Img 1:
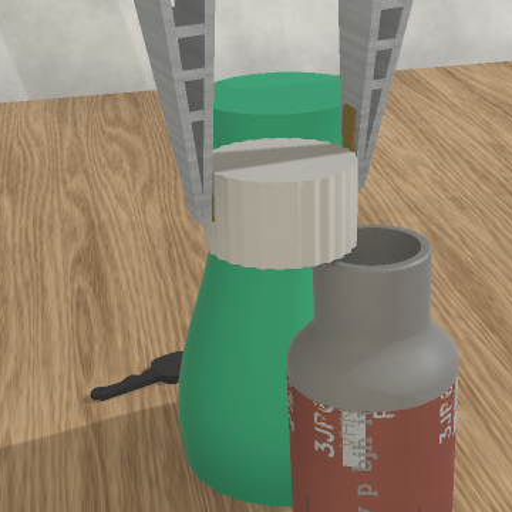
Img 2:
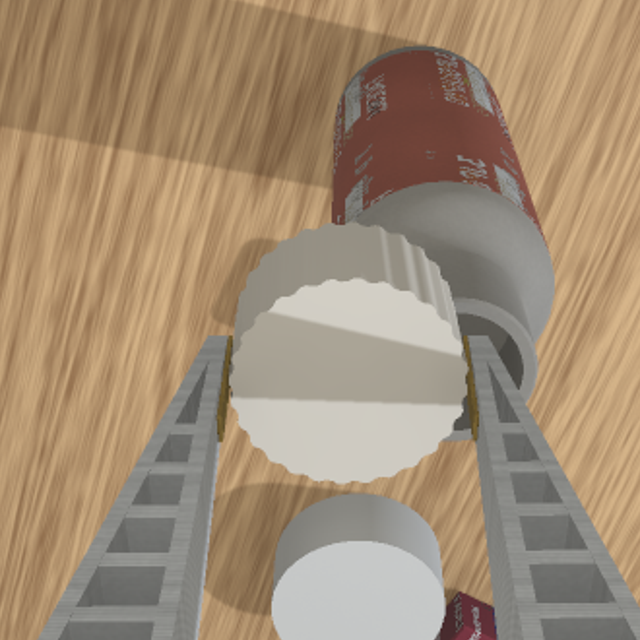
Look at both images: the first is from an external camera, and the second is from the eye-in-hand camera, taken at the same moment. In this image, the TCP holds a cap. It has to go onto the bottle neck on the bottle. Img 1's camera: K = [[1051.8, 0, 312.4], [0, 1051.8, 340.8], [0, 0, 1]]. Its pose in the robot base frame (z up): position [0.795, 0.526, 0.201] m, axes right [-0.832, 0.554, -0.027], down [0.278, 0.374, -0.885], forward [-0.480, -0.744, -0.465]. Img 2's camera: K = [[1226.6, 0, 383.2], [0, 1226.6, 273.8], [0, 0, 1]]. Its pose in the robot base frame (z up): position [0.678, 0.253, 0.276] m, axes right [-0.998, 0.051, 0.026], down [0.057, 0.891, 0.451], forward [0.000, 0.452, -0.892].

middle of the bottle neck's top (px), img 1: (371,245)
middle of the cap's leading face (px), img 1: (281,240)
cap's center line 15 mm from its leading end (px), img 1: (279,174)
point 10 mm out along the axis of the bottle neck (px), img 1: (371,202)
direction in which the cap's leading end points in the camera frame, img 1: [0.01, 0.90, 0.44]
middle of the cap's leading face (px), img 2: (345,322)
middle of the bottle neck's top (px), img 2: (454,373)
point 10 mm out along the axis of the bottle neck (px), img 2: (459,408)
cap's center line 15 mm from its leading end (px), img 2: (348,372)
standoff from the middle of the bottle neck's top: 1.6 mm
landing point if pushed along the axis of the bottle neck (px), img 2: (345,316)
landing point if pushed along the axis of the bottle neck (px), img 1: (281,247)
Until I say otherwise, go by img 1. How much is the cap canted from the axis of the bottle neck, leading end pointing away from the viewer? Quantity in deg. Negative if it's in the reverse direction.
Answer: -1
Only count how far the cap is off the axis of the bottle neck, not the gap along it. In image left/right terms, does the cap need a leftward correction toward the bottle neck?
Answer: No
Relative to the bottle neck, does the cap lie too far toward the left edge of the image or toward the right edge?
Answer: It lies too far toward the left edge.
